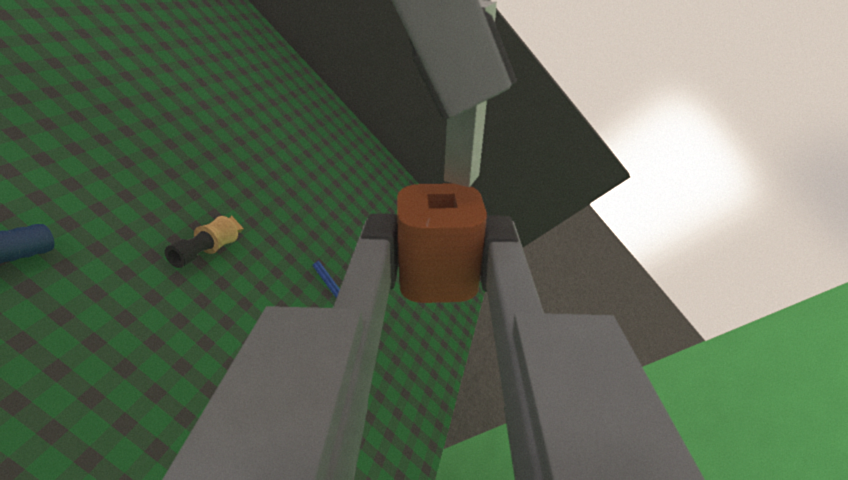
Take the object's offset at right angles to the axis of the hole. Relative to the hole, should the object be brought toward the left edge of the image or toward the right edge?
It should be brought toward the left edge.
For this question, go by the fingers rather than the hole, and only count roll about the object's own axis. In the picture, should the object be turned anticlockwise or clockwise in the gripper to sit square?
anticlockwise
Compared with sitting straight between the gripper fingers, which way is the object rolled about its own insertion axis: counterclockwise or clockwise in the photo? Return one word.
clockwise
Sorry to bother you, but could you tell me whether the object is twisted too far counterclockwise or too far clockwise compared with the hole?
Clockwise
